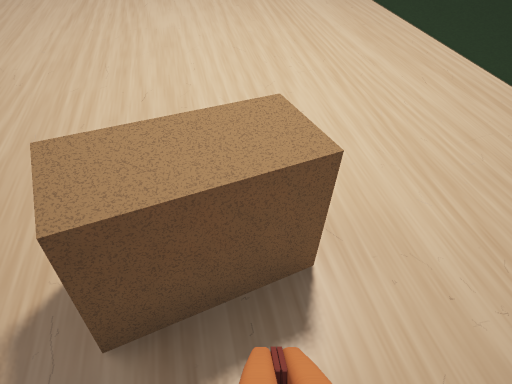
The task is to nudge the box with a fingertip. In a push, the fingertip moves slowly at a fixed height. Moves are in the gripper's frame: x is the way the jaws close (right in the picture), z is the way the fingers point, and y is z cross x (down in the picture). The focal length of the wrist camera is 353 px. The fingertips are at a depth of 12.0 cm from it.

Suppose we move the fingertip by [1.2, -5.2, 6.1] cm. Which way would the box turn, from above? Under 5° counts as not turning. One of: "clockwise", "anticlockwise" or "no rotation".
anticlockwise
